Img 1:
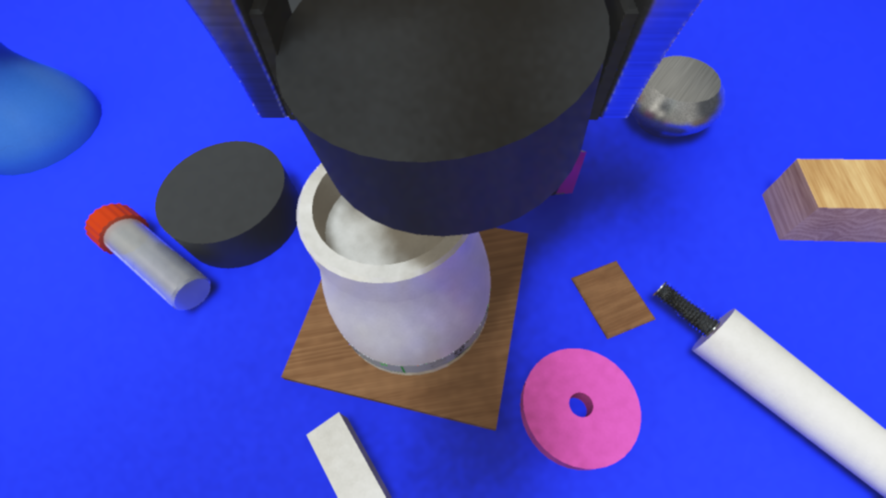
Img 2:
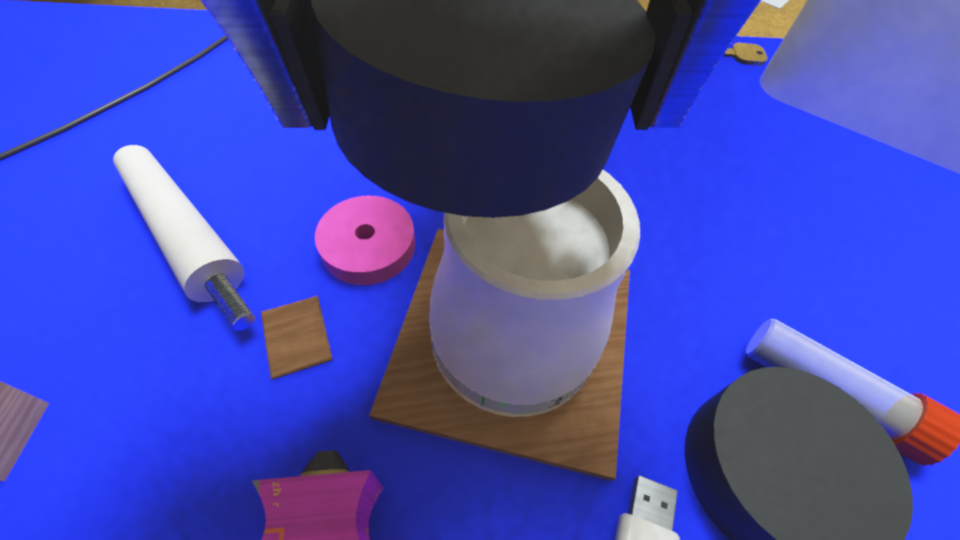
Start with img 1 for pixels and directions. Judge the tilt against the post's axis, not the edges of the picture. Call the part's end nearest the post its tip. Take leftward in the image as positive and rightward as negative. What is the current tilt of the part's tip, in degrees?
-4.5°

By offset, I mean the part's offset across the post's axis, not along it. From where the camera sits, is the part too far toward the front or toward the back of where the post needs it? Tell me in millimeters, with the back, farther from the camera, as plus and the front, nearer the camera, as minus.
-3.3 mm

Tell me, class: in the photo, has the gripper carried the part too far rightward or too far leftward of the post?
It has carried it too far rightward.

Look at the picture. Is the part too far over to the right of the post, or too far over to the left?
right

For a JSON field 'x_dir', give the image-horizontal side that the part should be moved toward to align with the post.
left

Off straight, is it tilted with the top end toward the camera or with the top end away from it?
Top toward

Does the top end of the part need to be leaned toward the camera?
No
